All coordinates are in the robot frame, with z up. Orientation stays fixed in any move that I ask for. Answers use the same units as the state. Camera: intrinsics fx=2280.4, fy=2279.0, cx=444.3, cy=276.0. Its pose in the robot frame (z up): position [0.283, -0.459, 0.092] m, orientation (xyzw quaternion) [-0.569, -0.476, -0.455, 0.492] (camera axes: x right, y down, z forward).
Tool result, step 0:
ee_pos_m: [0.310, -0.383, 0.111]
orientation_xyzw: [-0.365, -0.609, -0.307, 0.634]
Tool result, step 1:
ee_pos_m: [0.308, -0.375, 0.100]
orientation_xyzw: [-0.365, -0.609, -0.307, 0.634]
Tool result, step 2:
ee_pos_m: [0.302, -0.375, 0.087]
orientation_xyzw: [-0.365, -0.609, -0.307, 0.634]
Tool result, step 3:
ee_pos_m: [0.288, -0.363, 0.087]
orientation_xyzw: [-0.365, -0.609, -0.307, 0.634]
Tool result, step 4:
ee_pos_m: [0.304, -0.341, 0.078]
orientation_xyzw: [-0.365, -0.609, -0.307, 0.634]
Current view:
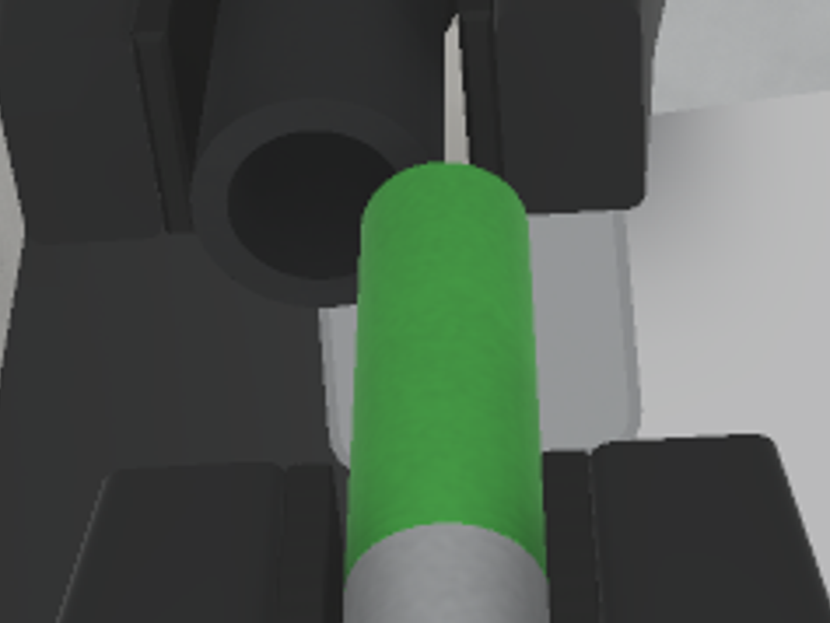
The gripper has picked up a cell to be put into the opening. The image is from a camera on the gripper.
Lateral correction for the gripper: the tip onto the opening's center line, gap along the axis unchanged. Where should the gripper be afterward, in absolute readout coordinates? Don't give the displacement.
[0.303, -0.342, 0.070]
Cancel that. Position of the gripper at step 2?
[0.302, -0.375, 0.087]
